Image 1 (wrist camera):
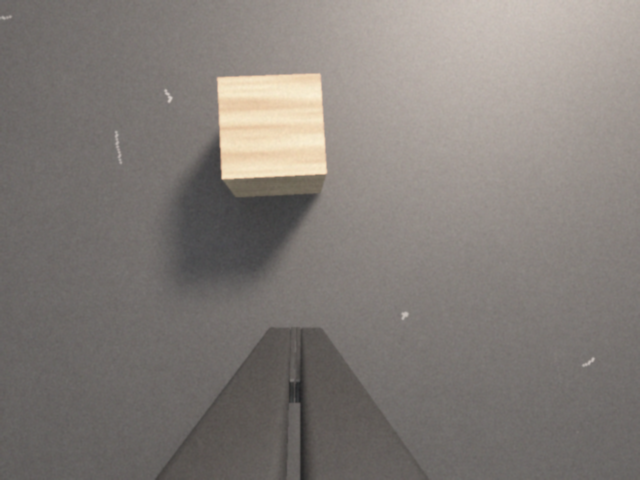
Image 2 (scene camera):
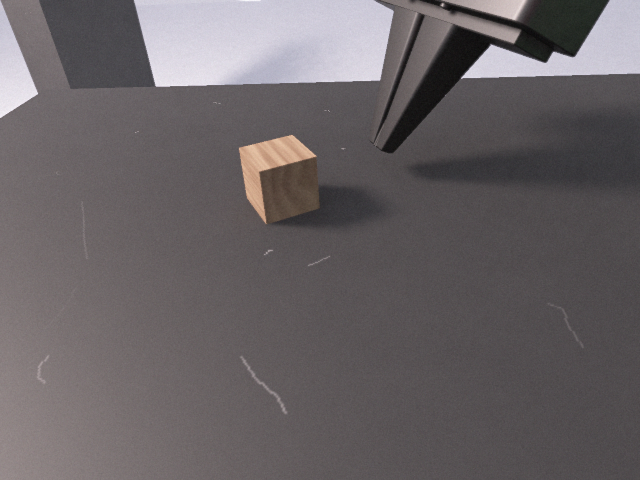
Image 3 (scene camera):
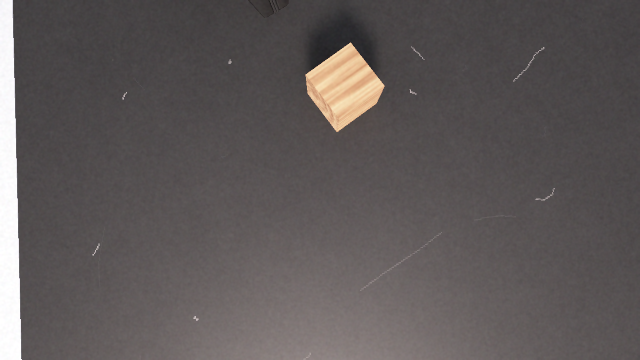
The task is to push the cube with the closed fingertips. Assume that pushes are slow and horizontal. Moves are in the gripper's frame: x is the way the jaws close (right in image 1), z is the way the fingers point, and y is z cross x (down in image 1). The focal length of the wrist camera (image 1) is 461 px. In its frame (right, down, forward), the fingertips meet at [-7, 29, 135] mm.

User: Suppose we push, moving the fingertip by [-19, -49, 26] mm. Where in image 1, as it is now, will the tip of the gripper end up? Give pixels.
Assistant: [237, 151]

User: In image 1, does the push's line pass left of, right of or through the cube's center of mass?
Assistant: Left of it

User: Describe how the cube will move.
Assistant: It slides, and turns clockwise by about 25° (seen from above).
